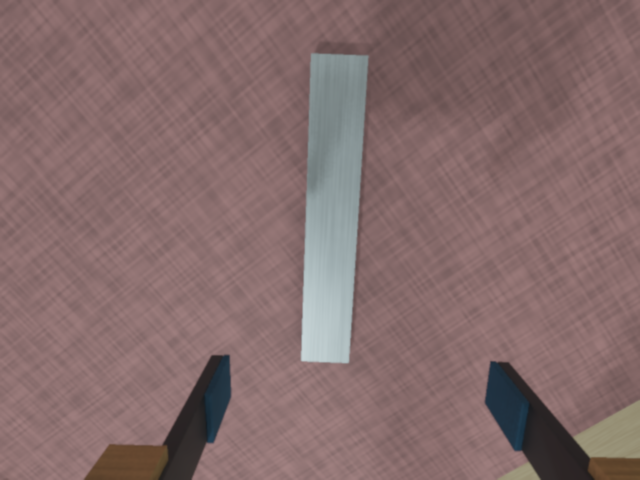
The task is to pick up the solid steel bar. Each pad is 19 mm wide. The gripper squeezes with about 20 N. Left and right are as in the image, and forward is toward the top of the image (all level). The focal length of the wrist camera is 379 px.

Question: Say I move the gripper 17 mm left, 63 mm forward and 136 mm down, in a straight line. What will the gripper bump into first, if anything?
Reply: The table

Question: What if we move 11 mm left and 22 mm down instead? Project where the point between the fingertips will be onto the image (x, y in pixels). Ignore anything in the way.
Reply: (330, 349)

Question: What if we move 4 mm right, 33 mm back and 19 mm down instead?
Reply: (362, 416)
